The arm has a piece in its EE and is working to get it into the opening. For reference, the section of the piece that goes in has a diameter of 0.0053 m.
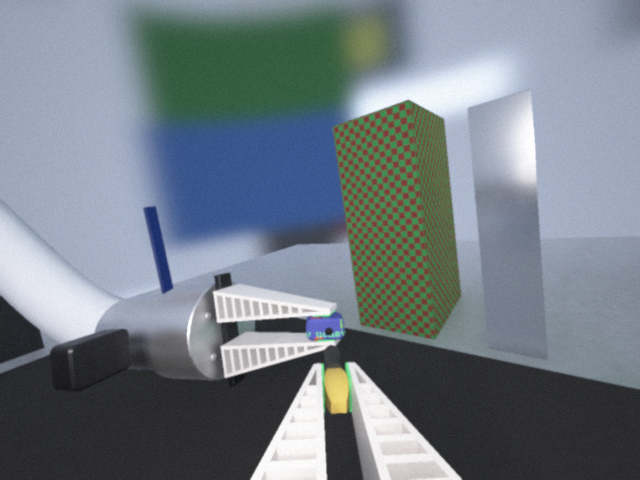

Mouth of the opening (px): [328, 331]
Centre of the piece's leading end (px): [331, 348]
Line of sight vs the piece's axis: 24°
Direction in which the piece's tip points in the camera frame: [-0.04, -0.01, 1.00]
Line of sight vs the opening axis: 21°
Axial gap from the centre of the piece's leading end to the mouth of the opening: 27.8 mm
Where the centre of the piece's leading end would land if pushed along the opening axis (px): [328, 331]
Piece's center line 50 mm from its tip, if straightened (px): [337, 399]
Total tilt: 0°
